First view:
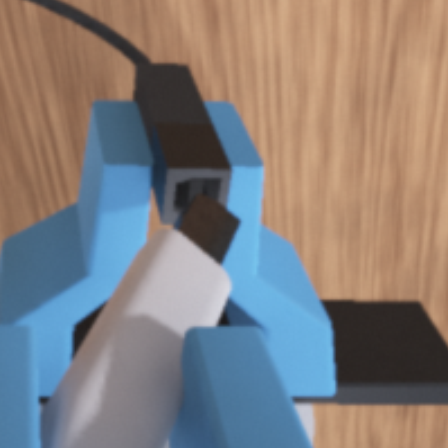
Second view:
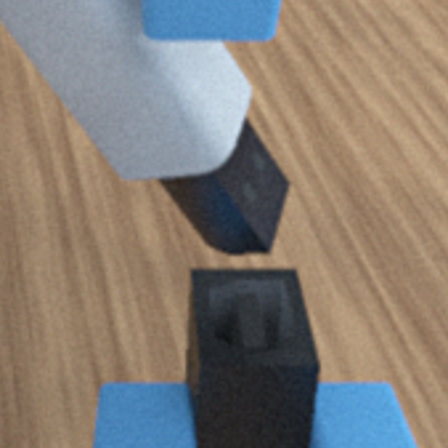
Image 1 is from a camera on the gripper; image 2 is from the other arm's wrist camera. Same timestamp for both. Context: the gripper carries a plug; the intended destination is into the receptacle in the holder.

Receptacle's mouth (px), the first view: (196, 197)
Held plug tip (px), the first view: (208, 217)
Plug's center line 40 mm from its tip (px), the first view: (99, 432)
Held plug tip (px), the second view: (248, 221)
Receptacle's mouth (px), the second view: (251, 313)
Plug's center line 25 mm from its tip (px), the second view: (110, 26)
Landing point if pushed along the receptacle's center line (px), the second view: (243, 288)
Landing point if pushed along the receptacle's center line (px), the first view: (196, 182)
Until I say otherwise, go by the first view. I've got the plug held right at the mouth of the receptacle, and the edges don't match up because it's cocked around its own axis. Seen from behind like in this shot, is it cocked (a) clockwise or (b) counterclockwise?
a
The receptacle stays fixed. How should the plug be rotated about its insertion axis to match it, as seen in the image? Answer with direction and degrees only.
counterclockwise 25 degrees
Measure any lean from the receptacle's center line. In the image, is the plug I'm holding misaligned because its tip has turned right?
Yes
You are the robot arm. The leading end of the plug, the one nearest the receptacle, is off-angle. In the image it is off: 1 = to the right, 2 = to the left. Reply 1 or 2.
1
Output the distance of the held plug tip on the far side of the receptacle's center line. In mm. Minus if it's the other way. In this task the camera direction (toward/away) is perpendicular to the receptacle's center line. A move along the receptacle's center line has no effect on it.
-3
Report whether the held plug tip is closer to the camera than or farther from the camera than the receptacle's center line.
Closer
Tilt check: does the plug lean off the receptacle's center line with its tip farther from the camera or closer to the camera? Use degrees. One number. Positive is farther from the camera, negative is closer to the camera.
12
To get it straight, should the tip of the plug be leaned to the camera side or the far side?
Lean it 12° to the camera side.
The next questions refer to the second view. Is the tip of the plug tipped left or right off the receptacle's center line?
Right
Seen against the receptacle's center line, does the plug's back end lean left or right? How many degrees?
Left, 31°
